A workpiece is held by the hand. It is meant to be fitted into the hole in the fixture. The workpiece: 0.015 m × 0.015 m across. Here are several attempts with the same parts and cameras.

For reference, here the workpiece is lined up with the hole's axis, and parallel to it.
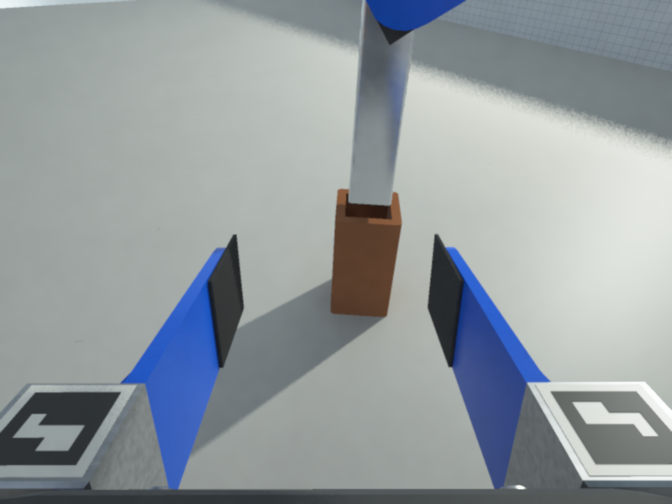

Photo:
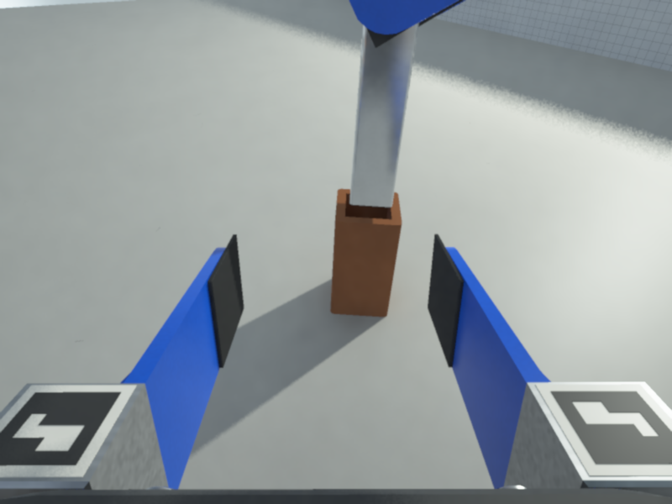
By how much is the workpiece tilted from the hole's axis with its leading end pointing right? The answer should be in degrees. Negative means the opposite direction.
0
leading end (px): [370, 195]
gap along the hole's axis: 4.6 mm

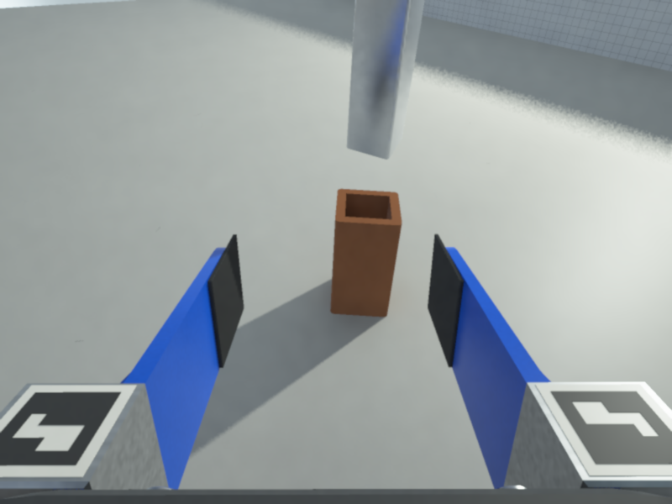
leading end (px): [374, 142]
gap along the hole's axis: 24.8 mm

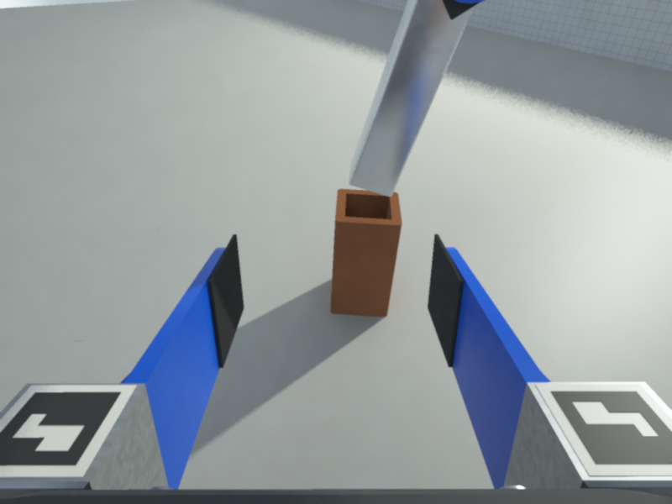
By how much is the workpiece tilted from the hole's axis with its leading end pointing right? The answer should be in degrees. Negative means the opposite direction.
-14
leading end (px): [370, 180]
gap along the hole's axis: 13.7 mm

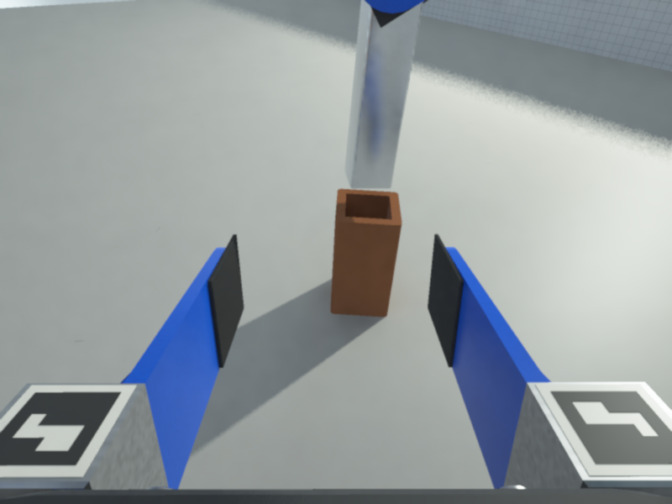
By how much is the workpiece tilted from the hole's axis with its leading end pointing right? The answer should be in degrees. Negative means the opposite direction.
-2
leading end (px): [367, 178]
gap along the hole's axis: 8.7 mm

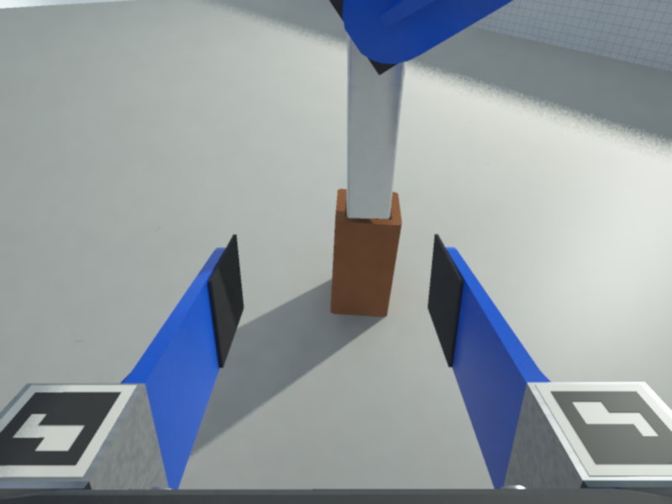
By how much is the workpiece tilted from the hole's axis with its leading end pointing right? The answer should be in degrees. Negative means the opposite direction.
2
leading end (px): [368, 203]
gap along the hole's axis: 3.7 mm

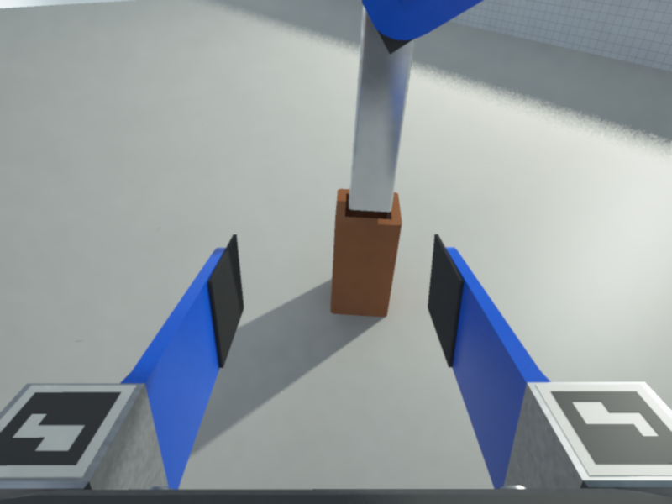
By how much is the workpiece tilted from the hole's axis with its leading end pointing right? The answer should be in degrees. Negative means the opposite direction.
0
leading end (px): [369, 199]
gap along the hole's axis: 3.0 mm

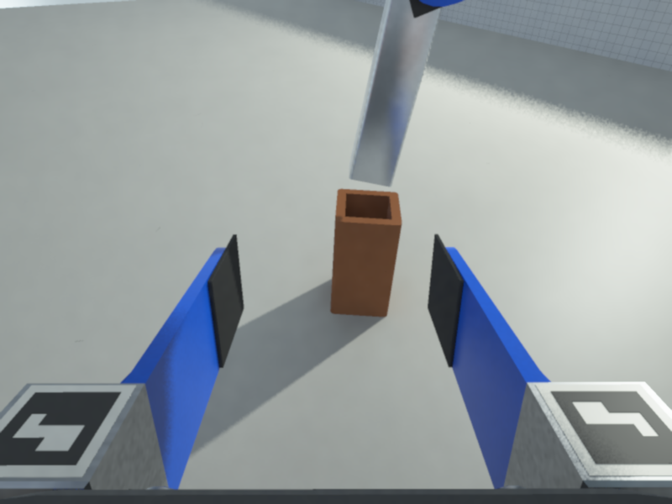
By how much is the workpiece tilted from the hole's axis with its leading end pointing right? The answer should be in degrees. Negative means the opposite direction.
-8
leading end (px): [369, 174]
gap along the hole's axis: 12.5 mm
